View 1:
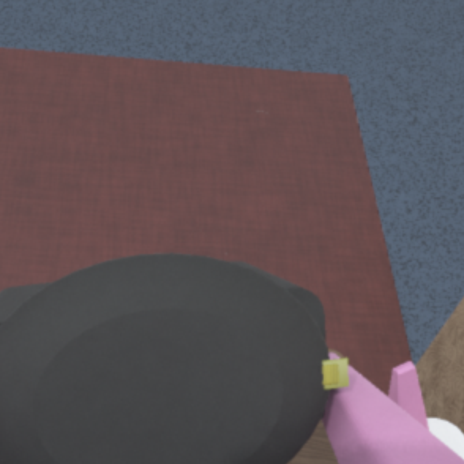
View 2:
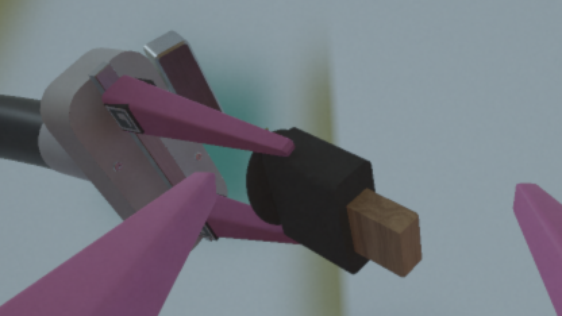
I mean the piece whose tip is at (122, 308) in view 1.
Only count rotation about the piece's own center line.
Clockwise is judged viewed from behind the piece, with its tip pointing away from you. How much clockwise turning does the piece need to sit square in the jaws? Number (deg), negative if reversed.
8

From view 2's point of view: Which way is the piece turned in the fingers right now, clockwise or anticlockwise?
clockwise

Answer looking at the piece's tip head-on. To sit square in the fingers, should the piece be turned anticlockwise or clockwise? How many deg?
anticlockwise, 8°
